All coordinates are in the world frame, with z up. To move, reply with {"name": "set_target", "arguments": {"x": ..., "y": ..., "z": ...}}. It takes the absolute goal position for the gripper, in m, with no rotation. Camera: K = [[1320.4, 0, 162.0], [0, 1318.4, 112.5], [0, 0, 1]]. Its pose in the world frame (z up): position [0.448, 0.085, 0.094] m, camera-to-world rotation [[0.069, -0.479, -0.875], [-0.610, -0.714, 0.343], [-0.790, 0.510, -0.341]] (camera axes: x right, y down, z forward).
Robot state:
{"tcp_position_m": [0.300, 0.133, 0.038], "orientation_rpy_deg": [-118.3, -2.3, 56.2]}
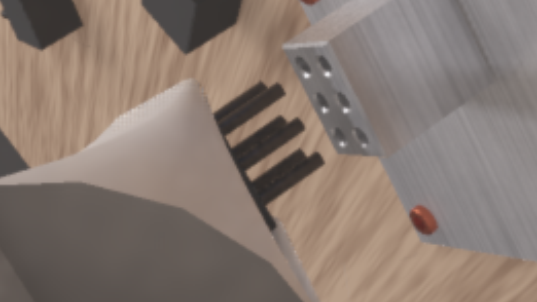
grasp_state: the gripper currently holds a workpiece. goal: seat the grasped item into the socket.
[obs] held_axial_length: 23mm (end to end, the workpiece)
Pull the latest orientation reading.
[-118.3, -2.3, 56.2]
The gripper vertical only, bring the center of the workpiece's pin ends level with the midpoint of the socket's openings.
{"name": "set_target", "arguments": {"x": 0.300, "y": 0.133, "z": 0.033}}
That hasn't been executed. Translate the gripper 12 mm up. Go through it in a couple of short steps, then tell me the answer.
Now at [0.300, 0.133, 0.038]
Move by [0.000, 0.000, 0.012]
x: 0.300 + 0.000 = 0.300
y: 0.133 + 0.000 = 0.133
z: 0.038 + 0.012 = 0.050
Answer: {"name": "set_target", "arguments": {"x": 0.300, "y": 0.133, "z": 0.050}}
